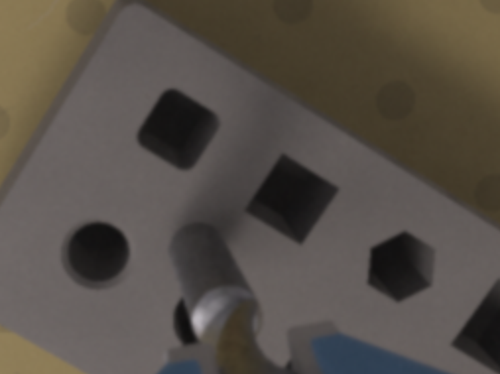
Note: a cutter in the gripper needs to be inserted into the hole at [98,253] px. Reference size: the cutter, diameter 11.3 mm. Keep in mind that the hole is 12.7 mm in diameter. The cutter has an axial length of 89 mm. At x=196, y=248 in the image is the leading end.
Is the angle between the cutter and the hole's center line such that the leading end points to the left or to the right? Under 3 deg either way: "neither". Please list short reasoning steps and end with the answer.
Leading end at x=196, y=248
50 mm back along its center line: x=240, y=346
If it were straight, that would be at x=228, y=350
The difference has a component of 12.1 px to the right
At about 6.7 px/mm, that's 12.1 / 6.7 = 1.8 mm
Its back end leans asin(1.8 / 50) = 2° that way, so its leading end points to the left
Answer: neither
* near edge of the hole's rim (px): x=93, y=223
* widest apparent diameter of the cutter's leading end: 45 px
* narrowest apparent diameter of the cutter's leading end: 43 px
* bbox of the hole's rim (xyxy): [67, 223, 129, 283]
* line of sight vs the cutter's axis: 19 deg
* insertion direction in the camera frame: [-0.03, -0.20, 0.98]
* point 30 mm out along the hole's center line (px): x=98, y=308
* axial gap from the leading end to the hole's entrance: 2.1 mm
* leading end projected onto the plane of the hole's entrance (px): x=195, y=245
